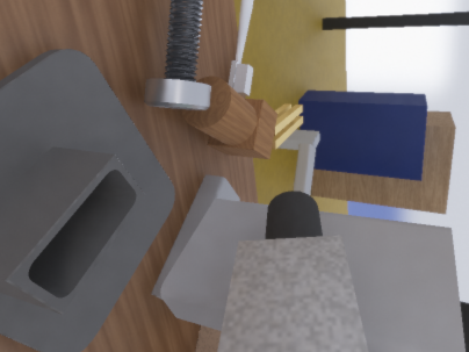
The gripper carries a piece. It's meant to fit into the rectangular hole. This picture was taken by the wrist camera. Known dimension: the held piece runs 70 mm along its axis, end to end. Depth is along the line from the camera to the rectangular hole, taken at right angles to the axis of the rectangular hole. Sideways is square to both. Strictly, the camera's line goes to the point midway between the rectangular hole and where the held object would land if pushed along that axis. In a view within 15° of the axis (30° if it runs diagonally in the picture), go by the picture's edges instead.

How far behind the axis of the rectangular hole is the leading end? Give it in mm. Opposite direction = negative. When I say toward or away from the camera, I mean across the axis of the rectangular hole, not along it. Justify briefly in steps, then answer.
Leading end at (200, 252), rectangular hole at (91, 228)
Gap along the axis ≈ 27.6 mm
Pushed straight in, it lands at (129, 236)
Its miss has a component of 38.5 px away from the viewer
Scale that way ≈ 2.34 px/mm
Offset = 38.5 / 2.34 = 16.5 mm
Answer: 16.5
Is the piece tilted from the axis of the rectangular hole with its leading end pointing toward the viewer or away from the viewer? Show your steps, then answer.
If it were straight, the piece would be seen about 60° from end-on
It's seen about 58° from end-on
Its rear end leans 60 - 58 = 2° toward the viewer, so its leading end points away from the viewer
Answer: away
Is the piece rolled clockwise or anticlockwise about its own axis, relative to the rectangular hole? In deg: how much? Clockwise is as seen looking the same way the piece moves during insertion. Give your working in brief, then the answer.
Across its leading end, its midline runs from (168, 307) to (224, 210)
Matched to the rectangular hole, that would run from (171, 311) to (222, 206)
So it's rolled about 7° clockwise
Answer: clockwise, 7°
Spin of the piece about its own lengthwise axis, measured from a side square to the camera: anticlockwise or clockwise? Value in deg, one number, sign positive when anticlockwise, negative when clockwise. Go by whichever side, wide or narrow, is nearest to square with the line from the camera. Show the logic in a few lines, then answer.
Across its leading end, its midline runs from (168, 307) to (224, 210)
Square to the camera, that would run from (183, 314) to (214, 199)
So it's rolled about 28° clockwise
Answer: -28
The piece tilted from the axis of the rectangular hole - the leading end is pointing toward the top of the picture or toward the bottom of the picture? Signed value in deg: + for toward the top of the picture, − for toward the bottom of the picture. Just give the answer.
-1
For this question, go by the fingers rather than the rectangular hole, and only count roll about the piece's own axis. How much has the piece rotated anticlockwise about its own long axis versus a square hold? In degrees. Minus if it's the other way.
14
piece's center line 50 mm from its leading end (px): (366, 286)
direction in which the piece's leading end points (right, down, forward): [-0.93, -0.01, 0.36]
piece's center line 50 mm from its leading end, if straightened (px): (367, 290)
